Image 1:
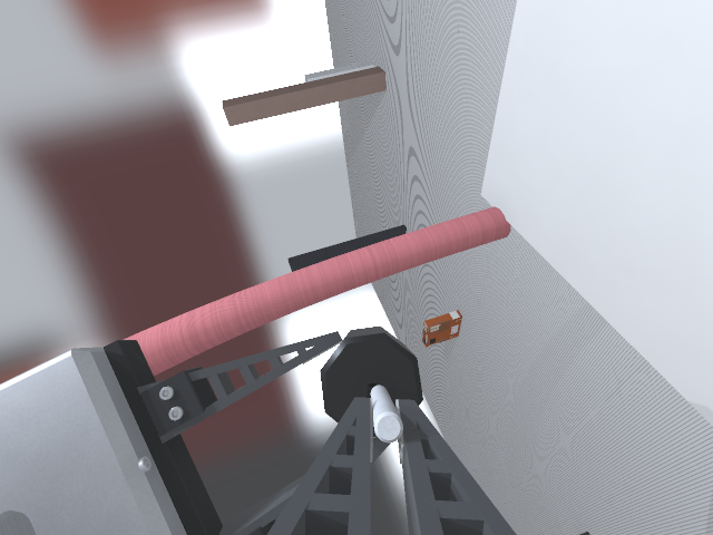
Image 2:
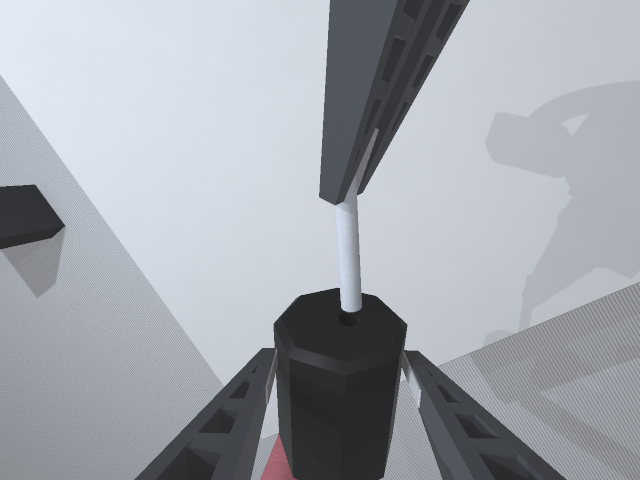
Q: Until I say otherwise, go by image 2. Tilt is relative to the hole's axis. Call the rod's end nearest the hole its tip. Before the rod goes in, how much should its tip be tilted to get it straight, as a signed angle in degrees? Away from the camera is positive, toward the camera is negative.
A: +3°
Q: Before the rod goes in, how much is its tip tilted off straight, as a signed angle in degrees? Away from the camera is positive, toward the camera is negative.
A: -3°
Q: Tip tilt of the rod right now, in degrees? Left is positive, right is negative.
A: -6°
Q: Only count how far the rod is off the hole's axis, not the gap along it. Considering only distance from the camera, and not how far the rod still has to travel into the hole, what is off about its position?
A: It is too far from the camera
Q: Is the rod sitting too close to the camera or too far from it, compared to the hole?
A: Too far
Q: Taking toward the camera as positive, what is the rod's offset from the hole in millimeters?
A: -2.0 mm
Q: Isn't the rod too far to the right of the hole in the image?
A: Yes
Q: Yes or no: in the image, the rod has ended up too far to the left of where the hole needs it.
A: No
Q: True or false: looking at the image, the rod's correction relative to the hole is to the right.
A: False
